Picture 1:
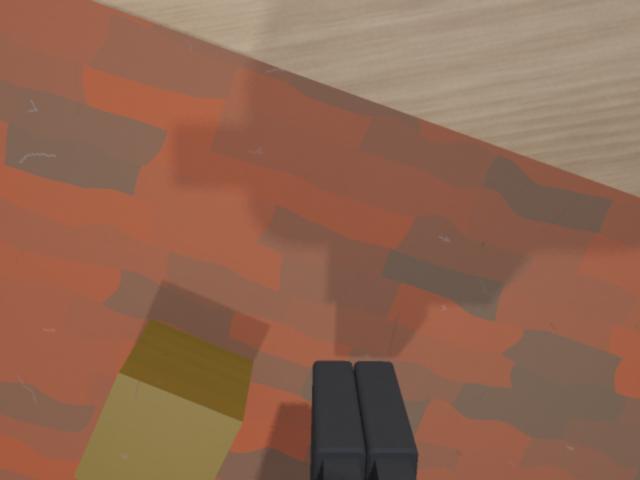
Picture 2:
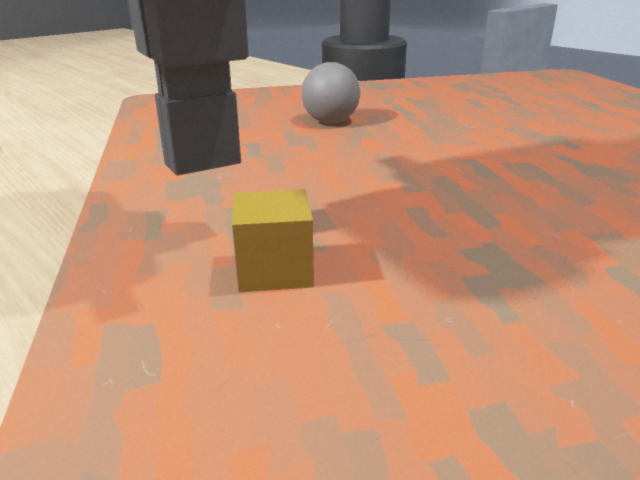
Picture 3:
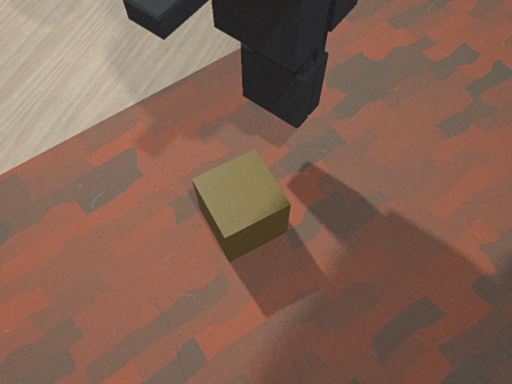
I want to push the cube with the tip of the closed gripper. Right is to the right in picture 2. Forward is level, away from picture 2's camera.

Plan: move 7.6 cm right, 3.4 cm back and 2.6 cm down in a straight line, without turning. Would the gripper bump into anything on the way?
Yes
